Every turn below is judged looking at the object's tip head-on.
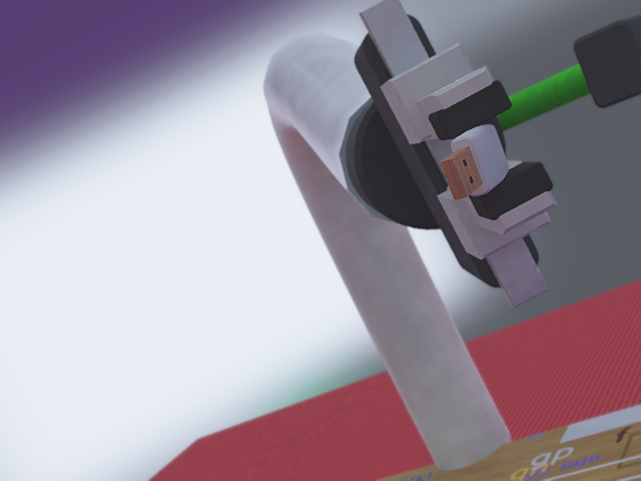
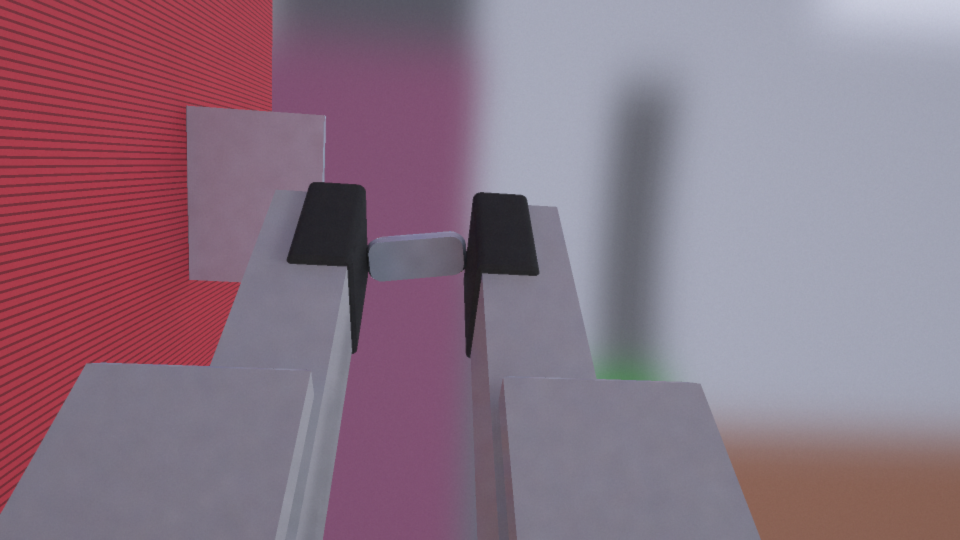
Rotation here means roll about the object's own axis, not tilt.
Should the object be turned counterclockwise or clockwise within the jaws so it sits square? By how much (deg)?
Counterclockwise, 8°
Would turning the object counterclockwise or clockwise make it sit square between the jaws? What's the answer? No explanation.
Counterclockwise
